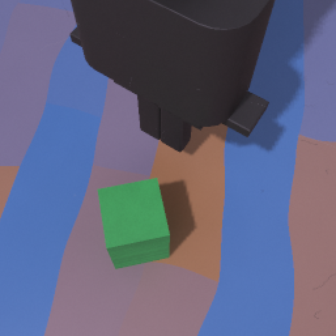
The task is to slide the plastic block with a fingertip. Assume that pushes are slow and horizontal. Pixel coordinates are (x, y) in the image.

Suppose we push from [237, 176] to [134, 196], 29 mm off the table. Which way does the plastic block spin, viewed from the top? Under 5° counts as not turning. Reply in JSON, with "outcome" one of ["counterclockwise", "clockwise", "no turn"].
{"outcome": "counterclockwise"}

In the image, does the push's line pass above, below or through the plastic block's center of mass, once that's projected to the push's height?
Above it

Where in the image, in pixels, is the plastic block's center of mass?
[135, 225]
